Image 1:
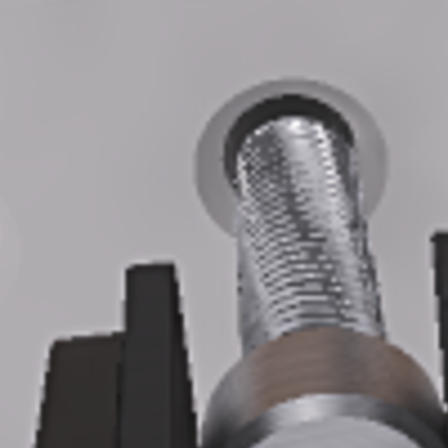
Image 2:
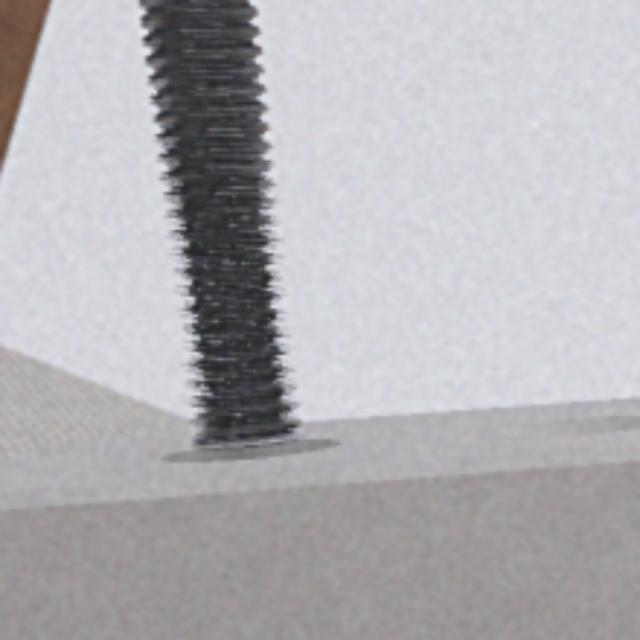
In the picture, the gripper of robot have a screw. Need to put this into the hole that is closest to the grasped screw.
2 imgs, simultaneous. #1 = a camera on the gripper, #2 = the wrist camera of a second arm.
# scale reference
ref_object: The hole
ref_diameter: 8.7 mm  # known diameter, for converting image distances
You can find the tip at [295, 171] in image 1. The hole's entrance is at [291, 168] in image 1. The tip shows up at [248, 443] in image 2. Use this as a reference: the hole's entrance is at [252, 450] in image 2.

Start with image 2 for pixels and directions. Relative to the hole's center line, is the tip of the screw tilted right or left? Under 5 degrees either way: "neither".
neither
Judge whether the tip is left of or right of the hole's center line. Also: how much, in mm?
0.2 mm left
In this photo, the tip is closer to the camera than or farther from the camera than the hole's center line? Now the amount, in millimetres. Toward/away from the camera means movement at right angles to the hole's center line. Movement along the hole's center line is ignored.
0.1 mm farther
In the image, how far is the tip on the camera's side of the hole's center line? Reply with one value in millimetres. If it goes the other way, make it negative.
-0.1
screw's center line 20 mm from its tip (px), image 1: [311, 319]
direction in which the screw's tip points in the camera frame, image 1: [-0.16, -0.41, 0.90]
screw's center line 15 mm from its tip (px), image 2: [224, 229]
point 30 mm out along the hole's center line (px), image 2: [202, 11]
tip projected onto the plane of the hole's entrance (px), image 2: [249, 450]
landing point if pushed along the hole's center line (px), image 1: [295, 168]
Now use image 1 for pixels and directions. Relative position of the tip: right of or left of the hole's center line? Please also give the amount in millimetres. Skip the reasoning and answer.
0.2 mm right
